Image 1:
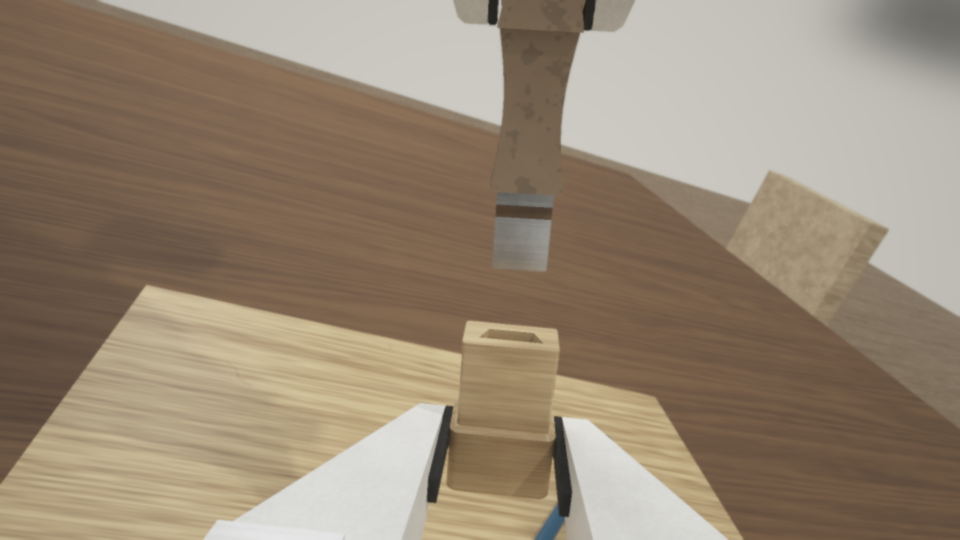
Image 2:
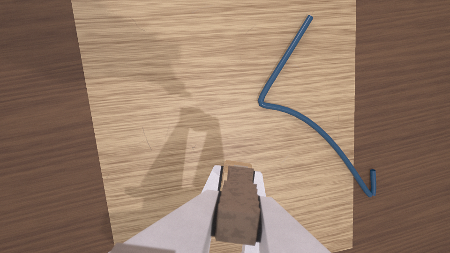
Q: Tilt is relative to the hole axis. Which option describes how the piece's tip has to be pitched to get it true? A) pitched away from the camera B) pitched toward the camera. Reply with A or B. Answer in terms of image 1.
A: B

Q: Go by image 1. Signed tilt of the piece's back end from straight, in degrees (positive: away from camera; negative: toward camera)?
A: -2°

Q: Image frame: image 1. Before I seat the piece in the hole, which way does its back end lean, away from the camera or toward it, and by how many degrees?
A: Toward the camera, by 2 degrees.

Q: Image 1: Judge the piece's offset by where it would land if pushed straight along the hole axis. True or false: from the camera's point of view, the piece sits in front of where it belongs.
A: False
